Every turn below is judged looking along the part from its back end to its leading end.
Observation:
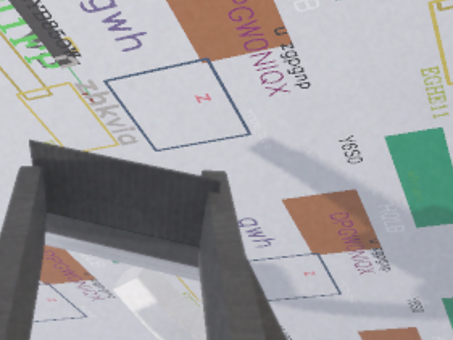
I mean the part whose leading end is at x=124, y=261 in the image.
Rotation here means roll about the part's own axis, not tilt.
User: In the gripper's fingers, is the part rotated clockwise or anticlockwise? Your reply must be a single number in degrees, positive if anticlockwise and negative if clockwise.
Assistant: -15
